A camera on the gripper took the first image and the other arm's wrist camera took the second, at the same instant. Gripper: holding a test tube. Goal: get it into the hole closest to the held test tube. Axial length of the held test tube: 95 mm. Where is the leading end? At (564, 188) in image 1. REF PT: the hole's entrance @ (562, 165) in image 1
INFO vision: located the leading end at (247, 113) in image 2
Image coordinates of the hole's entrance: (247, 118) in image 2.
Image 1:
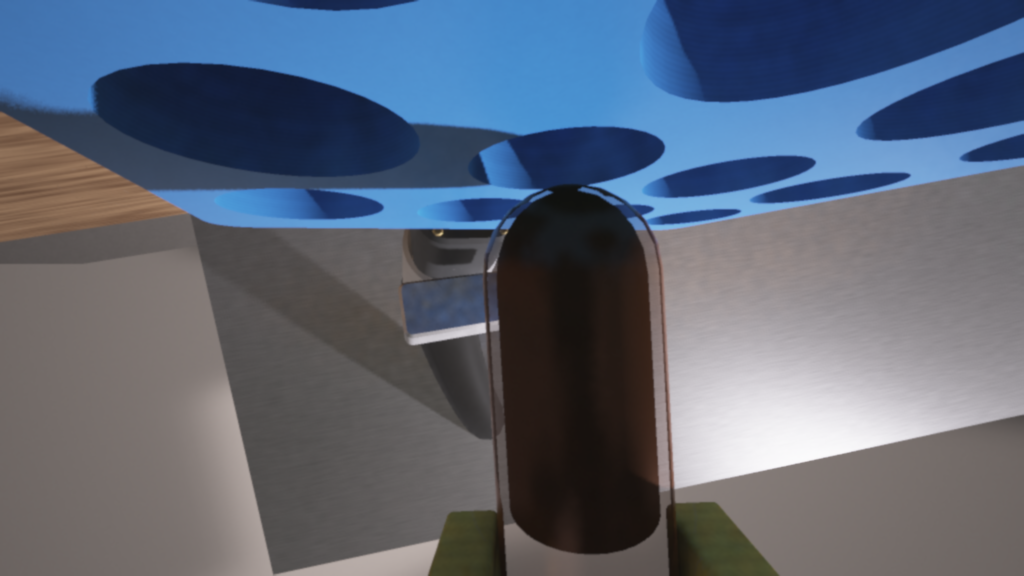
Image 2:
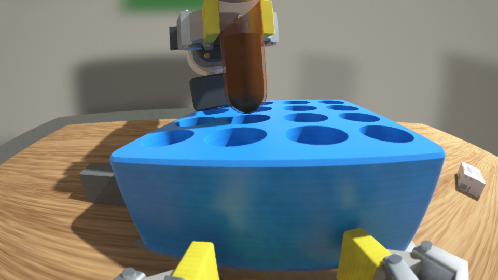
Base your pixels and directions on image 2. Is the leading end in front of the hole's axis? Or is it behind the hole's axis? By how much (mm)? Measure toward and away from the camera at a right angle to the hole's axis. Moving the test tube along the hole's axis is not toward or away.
behind, 0.2 mm
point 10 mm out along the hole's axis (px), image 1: (566, 226)
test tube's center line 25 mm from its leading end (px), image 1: (573, 339)
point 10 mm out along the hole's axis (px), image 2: (246, 104)
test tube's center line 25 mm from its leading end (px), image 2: (244, 76)
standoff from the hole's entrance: 3.8 mm
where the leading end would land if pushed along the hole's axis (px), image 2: (247, 118)
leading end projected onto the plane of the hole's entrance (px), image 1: (563, 165)

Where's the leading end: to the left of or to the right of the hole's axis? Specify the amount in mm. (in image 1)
right, 0.1 mm
